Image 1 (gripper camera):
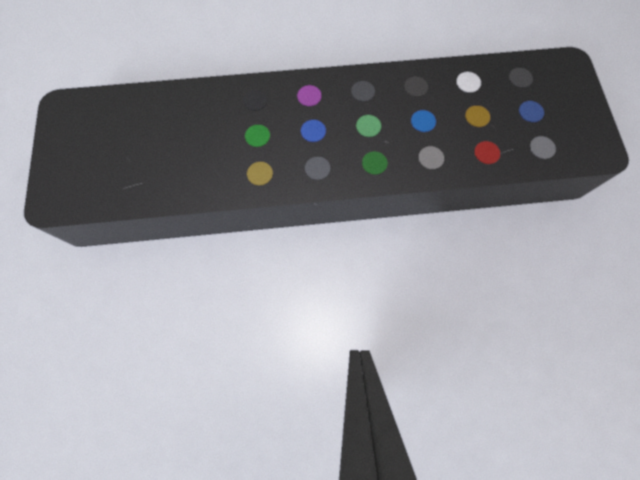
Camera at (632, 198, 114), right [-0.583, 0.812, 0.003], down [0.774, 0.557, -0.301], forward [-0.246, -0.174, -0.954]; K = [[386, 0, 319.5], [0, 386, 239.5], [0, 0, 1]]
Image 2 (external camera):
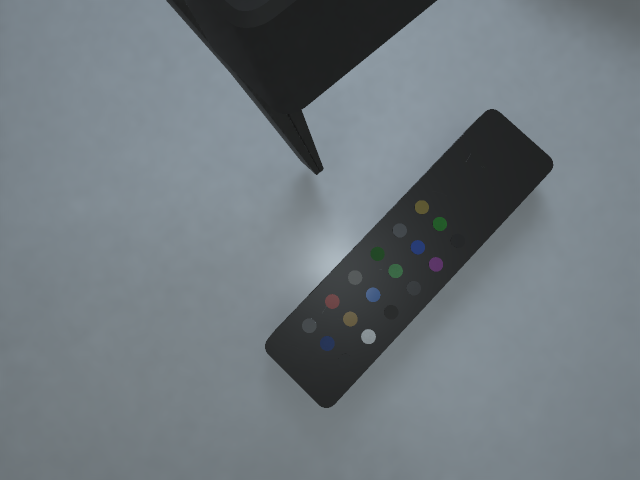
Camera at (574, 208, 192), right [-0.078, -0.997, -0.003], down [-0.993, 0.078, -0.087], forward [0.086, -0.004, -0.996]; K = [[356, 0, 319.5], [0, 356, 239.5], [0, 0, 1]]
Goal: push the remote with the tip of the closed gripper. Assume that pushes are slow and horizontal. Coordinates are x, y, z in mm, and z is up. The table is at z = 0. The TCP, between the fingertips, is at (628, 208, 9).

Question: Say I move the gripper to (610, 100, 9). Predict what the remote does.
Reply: It slides, and turns clockwise by about 25° (seen from above).

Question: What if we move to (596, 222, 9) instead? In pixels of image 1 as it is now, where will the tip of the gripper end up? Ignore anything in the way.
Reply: (468, 303)

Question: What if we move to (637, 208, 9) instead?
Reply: (337, 404)
